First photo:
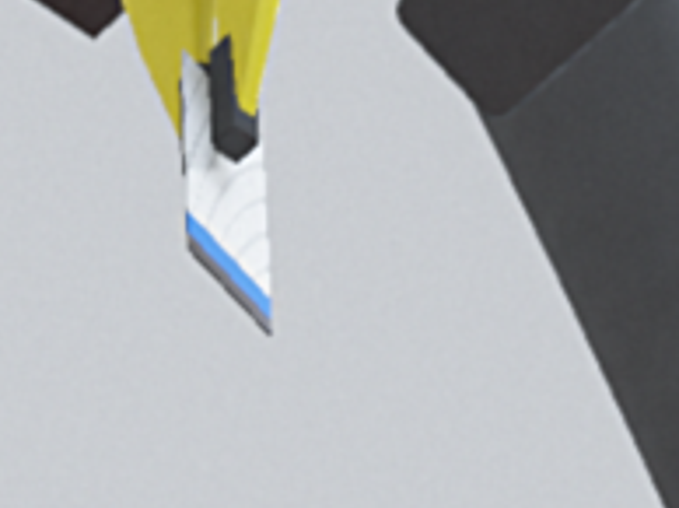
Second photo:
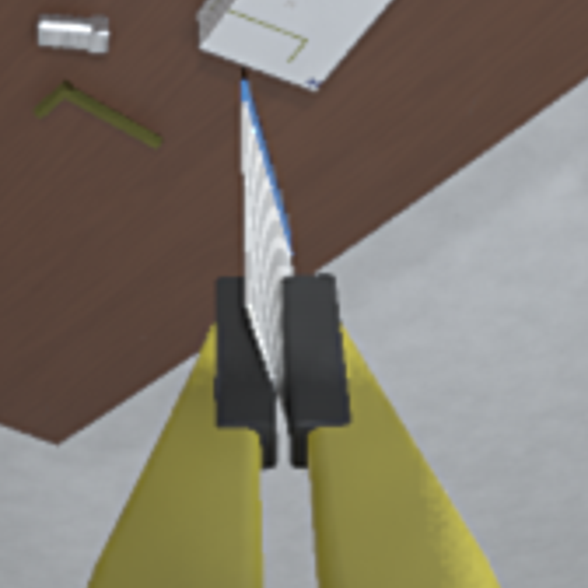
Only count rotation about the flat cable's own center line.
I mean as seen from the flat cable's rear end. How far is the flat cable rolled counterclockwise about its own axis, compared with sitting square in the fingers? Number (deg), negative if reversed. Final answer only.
13
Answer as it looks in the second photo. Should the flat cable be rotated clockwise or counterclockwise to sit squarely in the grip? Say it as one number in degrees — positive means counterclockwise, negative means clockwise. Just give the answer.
-13
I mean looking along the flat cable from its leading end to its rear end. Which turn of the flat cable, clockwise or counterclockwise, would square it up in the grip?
Counterclockwise
